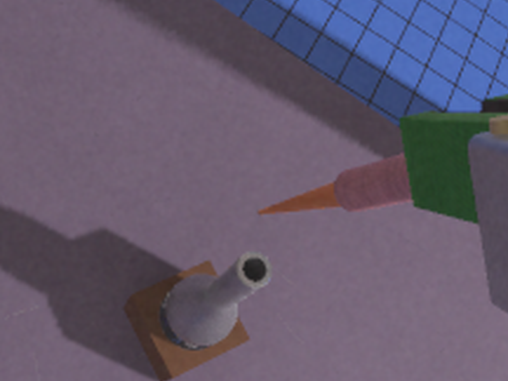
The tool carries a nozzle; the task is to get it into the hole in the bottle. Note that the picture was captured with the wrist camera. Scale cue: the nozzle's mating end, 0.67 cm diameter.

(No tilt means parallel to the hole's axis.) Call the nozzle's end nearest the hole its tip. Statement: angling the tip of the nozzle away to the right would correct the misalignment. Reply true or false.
true
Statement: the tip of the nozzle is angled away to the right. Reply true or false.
false
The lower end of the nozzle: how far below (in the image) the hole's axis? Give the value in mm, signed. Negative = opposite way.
-12.2
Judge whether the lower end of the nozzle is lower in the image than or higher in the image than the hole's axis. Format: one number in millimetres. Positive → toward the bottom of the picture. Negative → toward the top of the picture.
-12.2
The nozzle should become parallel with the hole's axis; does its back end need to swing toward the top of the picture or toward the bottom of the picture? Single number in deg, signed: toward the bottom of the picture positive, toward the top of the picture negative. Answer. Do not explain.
-8
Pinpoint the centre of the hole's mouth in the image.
x=254, y=269
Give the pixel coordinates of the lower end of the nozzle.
x=259, y=212
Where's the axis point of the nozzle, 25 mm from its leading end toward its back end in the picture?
x=302, y=202
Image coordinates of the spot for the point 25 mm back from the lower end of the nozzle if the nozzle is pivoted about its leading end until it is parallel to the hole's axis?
x=286, y=185
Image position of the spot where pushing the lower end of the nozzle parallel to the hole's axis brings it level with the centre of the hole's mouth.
x=244, y=227
